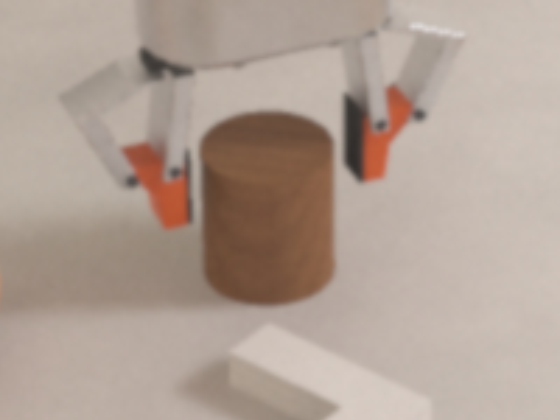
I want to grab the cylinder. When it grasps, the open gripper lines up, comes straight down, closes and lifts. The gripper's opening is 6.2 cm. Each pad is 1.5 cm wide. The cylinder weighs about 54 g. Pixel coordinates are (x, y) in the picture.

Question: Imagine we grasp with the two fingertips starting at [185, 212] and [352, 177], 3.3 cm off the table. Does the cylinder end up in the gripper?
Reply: Yes.
